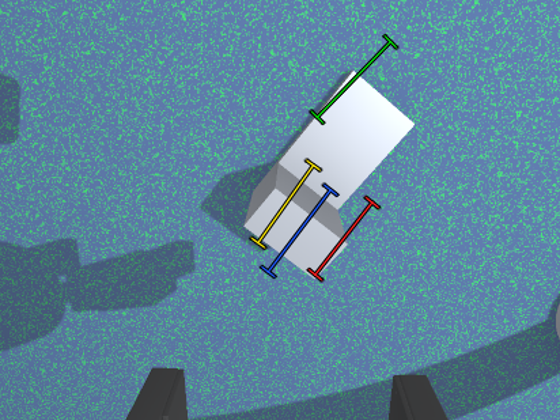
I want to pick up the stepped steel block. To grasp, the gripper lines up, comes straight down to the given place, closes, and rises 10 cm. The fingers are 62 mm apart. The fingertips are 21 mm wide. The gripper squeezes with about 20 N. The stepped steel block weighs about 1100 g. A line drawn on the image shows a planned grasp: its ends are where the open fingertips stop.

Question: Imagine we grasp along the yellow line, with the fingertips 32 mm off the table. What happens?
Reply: It's held firmly, and lifts cleanly.
